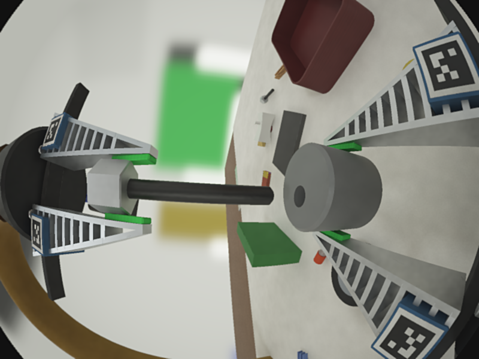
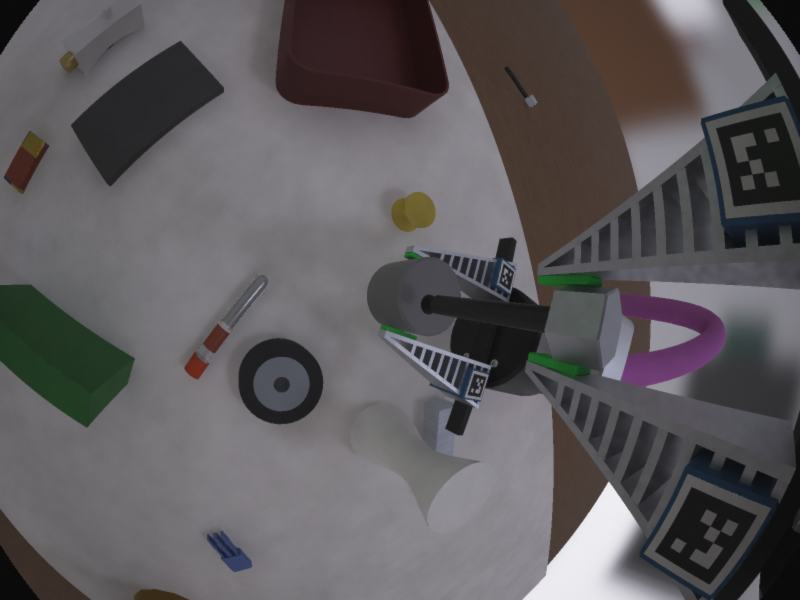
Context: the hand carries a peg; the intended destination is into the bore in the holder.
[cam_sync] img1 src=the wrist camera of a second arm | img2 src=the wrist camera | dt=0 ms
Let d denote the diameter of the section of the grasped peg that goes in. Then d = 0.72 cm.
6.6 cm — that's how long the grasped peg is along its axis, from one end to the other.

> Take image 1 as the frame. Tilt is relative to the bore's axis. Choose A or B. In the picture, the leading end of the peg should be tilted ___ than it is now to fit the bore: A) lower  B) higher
A
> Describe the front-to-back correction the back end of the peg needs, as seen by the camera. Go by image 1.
Leaning away from the camera
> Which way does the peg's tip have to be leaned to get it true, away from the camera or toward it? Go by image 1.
Toward
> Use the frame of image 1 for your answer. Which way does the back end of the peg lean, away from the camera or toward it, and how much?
Toward the camera, 2 degrees.
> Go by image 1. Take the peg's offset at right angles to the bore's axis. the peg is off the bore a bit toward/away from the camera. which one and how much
away, 4.2 mm
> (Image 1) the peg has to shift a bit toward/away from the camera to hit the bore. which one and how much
toward, 4.2 mm
